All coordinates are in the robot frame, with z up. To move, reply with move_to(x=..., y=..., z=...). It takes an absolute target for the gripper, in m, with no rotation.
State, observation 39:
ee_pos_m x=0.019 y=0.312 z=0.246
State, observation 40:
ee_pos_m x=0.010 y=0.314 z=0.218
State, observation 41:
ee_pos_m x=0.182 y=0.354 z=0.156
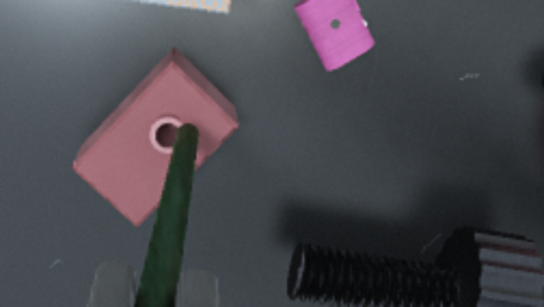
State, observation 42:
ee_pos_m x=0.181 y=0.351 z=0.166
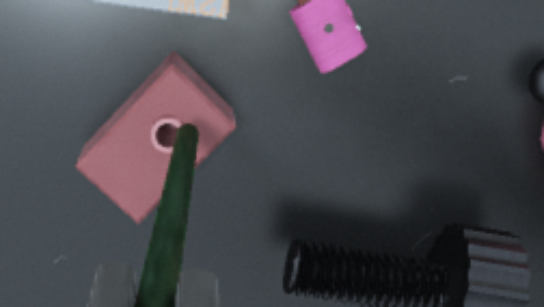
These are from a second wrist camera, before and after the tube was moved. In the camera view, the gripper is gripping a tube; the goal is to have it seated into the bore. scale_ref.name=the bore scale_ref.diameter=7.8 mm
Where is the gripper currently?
x=0.181 y=0.351 z=0.166

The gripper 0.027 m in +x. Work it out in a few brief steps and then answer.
Now at x=0.181 y=0.351 z=0.166
Move by x=0.027 y=0.000 z=0.000
x: 0.181 + 0.027 = 0.208
y: 0.351 + 0.000 = 0.351
z: 0.166 + 0.000 = 0.166
Answer: move_to(x=0.208, y=0.351, z=0.166)

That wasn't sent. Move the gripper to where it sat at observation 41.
move_to(x=0.182, y=0.354, z=0.156)
